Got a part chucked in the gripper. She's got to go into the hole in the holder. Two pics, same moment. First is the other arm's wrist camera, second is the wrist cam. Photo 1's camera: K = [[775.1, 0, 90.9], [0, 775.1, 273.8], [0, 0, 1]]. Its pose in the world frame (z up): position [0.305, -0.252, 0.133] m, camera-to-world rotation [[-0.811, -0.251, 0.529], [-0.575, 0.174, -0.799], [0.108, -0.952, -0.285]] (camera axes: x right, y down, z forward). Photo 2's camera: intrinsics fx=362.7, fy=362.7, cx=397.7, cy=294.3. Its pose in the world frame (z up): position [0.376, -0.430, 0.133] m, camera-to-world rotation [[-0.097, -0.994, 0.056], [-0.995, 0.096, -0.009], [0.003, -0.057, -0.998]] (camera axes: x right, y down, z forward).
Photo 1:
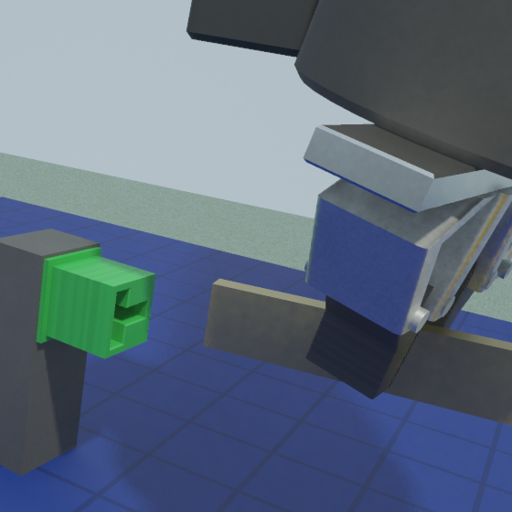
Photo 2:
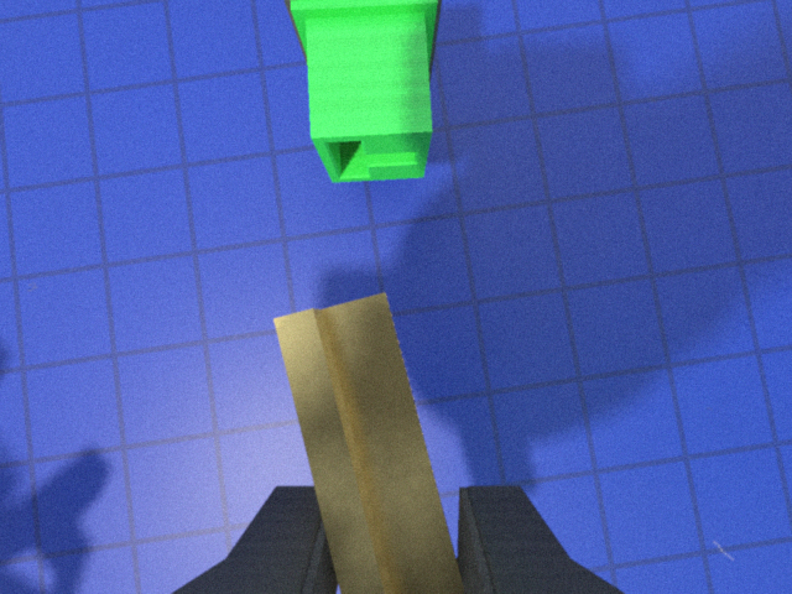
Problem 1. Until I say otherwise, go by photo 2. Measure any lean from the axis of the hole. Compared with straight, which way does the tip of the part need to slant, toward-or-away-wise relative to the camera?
Toward the camera
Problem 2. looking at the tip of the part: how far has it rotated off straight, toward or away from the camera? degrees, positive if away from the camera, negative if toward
+2°
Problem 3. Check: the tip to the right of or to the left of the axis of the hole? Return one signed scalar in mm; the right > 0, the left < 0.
-7.9
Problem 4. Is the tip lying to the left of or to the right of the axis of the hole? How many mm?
Left, 7.9 mm
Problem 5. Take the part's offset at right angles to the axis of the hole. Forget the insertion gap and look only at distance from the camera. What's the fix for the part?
Move it away from the camera.
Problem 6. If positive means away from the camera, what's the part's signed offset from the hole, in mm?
-11.9 mm
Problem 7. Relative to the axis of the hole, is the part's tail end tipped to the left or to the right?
Right
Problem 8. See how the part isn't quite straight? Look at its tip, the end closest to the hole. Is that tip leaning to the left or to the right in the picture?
Left
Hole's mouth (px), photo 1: (131, 315)
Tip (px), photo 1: (217, 307)
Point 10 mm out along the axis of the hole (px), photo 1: (161, 325)
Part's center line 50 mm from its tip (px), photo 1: (434, 358)
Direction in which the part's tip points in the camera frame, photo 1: [-0.90, -0.21, 0.39]
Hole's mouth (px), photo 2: (375, 160)
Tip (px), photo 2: (338, 306)
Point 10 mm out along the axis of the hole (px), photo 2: (378, 210)
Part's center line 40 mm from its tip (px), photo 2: (402, 558)
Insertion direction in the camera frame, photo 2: [-0.06, -1.00, 0.06]
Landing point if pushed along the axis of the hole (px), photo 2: (329, 130)
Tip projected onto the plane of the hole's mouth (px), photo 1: (122, 276)
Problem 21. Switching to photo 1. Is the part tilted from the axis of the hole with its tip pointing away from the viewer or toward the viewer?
Toward
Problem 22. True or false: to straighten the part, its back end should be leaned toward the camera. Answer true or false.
true
